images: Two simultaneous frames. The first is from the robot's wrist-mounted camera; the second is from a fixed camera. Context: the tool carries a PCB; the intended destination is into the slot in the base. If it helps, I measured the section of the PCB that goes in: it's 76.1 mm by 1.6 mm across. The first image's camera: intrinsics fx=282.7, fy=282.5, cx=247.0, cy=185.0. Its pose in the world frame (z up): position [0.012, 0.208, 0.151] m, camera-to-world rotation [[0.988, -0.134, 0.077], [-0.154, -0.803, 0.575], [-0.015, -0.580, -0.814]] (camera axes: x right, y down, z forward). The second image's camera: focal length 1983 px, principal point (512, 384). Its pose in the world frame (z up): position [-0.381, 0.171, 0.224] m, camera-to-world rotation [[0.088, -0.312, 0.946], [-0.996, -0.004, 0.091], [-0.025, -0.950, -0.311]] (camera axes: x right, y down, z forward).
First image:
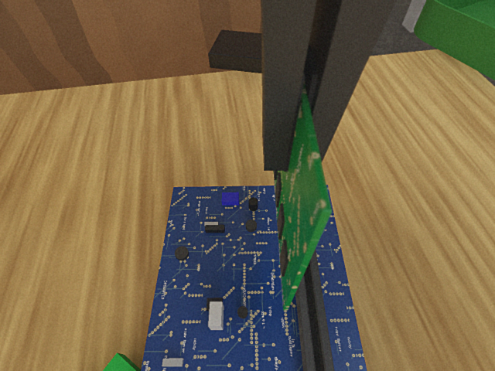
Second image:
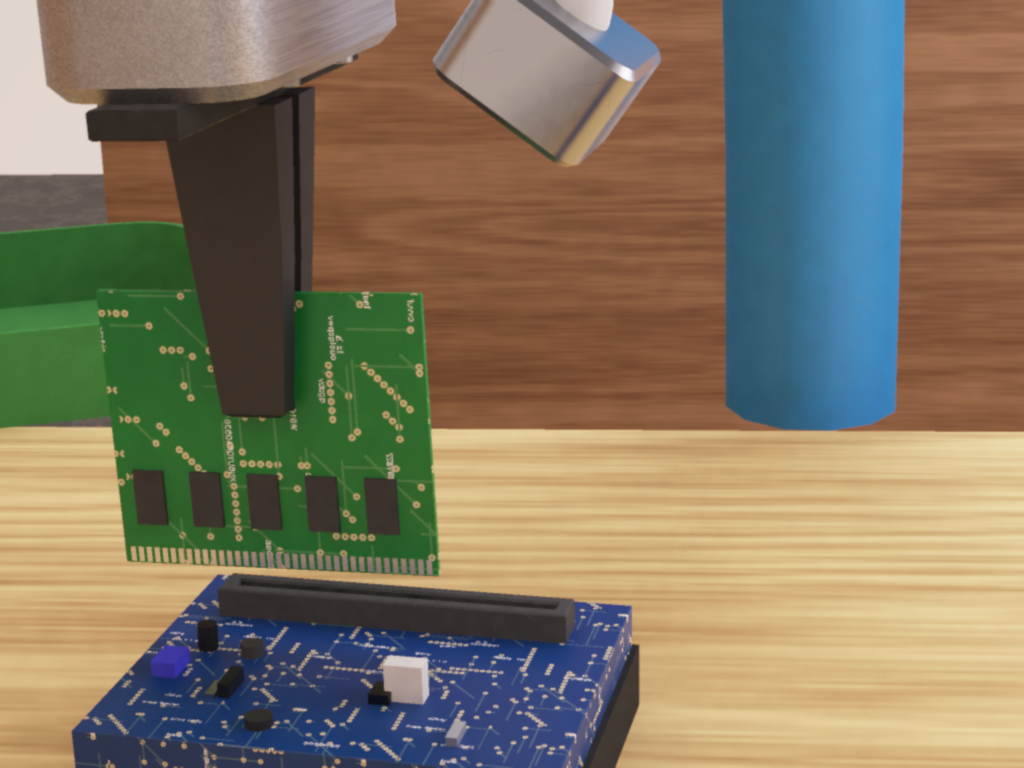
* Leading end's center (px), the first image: (278, 216)
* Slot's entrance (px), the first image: (308, 277)
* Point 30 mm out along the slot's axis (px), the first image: (323, 248)
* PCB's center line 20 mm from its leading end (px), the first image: (282, 189)
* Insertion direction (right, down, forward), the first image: [0.02, 0.58, 0.81]
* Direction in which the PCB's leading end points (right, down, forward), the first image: [0.00, 0.61, 0.80]
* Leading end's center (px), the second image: (281, 567)
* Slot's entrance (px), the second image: (394, 593)
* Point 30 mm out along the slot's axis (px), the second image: (388, 473)
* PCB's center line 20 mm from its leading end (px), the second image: (273, 486)
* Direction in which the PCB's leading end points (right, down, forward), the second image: [0.05, 0.96, 0.29]
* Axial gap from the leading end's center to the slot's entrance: 0.0096 m
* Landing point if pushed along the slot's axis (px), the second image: (283, 605)
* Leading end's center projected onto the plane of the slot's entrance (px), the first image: (276, 227)

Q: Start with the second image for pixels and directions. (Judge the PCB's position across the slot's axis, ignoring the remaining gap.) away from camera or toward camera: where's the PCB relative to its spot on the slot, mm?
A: toward camera, 3.0 mm

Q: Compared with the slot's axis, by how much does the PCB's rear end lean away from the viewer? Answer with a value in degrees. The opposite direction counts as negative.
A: 1

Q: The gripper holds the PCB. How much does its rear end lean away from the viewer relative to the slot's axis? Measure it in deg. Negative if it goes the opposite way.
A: 1

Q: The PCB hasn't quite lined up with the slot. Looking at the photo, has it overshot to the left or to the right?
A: It has overshot to the left.

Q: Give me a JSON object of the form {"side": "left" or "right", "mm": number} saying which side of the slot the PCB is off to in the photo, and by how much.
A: {"side": "left", "mm": 25.7}

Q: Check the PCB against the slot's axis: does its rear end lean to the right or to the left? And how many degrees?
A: Left, 1°
